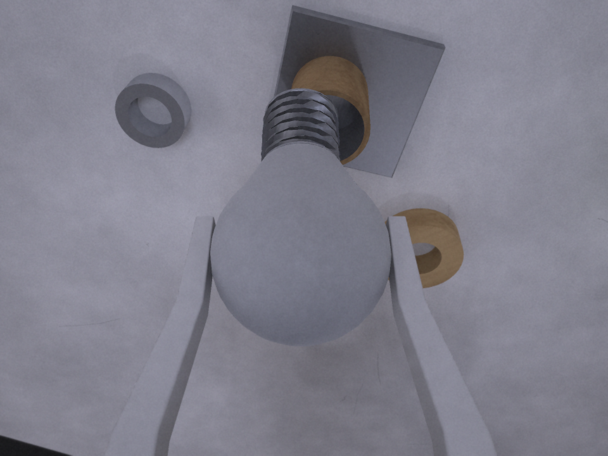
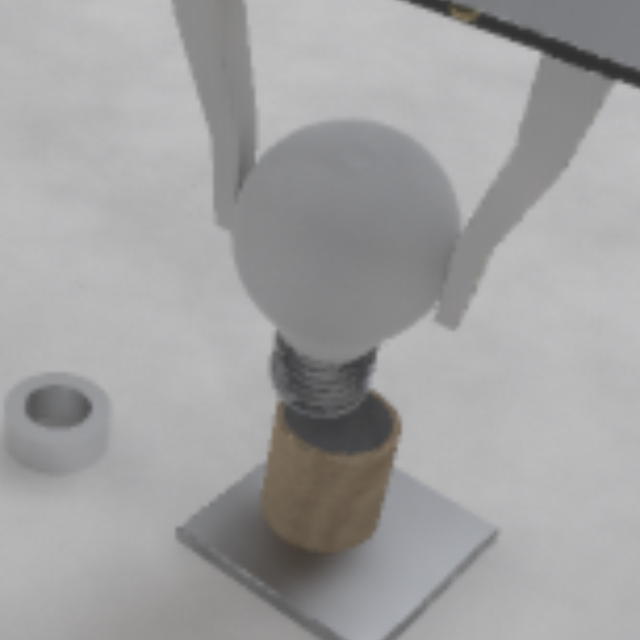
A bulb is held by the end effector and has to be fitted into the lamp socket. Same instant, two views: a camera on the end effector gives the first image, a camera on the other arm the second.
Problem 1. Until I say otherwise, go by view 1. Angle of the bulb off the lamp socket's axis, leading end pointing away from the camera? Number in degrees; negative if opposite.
-16
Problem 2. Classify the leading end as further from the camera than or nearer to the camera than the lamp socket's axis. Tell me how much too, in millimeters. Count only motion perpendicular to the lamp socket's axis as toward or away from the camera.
Nearer, 6 mm
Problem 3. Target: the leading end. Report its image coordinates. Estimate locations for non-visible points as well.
(300, 115)
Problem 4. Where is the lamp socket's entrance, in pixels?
(326, 130)
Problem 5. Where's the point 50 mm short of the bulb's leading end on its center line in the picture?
(300, 235)
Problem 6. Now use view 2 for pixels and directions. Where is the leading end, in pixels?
(319, 378)
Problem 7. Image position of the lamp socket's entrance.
(338, 417)
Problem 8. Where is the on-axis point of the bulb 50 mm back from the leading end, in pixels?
(341, 252)
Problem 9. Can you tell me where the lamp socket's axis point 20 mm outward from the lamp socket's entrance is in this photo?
(351, 355)
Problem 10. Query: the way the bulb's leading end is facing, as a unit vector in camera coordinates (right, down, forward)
[0.01, 0.55, 0.83]
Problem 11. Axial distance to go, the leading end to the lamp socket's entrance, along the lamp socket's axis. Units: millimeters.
4 mm
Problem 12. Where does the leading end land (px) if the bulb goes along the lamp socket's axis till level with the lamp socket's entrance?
(317, 389)
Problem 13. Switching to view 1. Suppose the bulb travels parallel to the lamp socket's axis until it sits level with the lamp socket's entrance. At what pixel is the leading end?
(301, 111)
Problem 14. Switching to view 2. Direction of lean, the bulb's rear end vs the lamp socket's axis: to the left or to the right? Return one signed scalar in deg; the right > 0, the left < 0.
0
